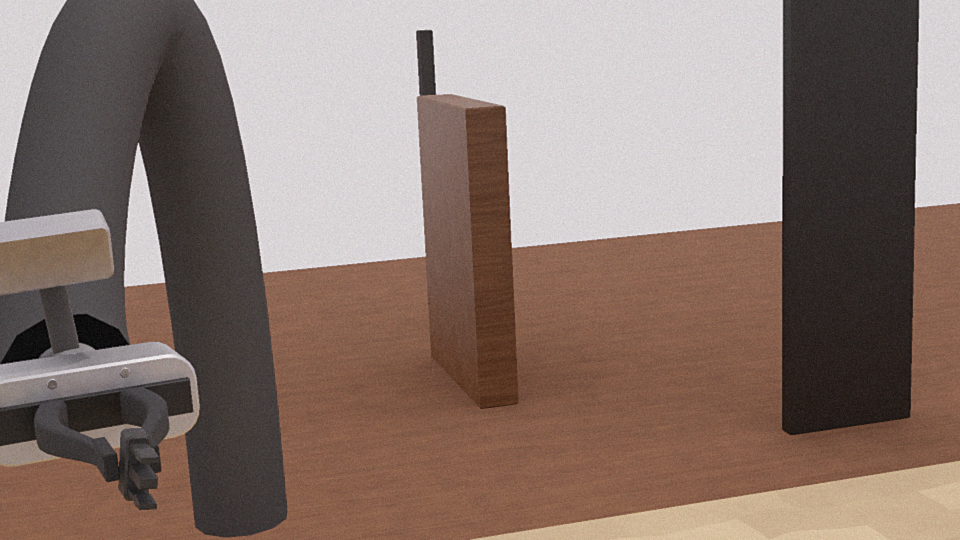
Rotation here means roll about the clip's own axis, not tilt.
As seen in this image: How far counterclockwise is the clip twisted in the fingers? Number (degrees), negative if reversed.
-8.8

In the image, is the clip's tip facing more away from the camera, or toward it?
Toward
